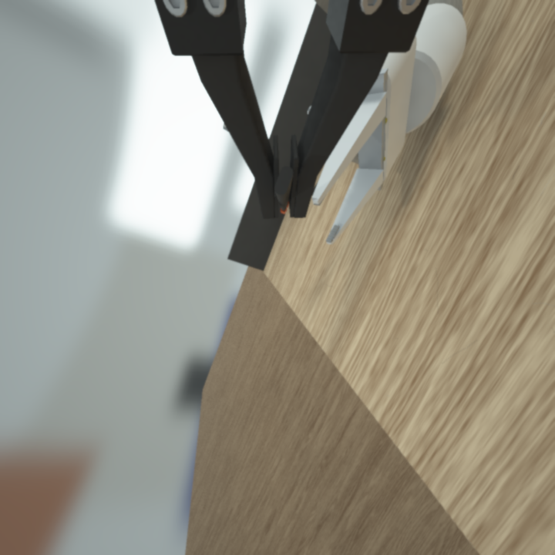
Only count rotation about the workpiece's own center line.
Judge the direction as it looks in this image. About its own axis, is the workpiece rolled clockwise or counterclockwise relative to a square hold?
Clockwise

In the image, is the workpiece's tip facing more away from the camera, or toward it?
Away
